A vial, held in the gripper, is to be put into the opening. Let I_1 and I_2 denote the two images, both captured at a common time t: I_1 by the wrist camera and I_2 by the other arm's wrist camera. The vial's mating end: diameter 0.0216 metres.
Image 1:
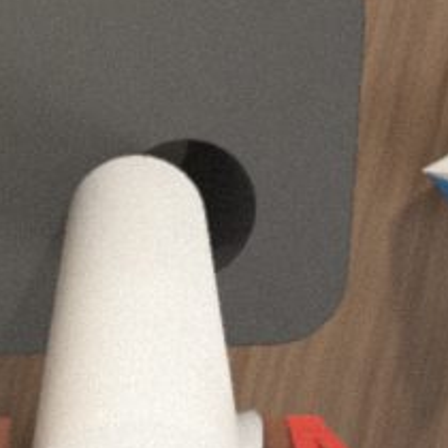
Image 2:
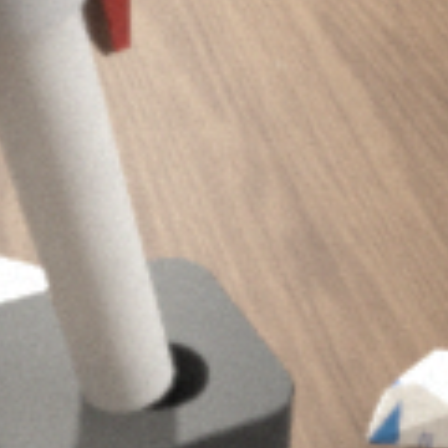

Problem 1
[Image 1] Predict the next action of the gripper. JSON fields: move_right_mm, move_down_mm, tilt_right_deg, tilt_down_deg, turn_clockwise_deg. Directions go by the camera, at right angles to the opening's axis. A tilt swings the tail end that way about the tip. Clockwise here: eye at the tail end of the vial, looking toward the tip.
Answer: {"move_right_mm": 8.1, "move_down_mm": -0.4, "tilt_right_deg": 10, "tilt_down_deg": 0, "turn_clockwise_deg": 0}
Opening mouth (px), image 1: [183, 211]
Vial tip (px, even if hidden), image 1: [136, 220]
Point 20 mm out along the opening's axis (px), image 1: [212, 251]
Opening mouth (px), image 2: [158, 374]
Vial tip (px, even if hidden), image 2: [127, 380]
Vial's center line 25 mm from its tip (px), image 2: [105, 303]
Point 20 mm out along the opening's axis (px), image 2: [157, 309]
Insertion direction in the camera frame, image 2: [-0.08, 0.78, 0.62]
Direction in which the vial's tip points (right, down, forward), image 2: [0.08, 0.72, 0.69]
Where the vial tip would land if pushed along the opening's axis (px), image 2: [128, 386]
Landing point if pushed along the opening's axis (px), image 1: [134, 216]
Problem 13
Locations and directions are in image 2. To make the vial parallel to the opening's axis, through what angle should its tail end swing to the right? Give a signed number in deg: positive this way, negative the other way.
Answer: 9.6
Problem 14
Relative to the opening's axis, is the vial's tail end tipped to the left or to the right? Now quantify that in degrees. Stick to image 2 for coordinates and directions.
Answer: 9.6° left
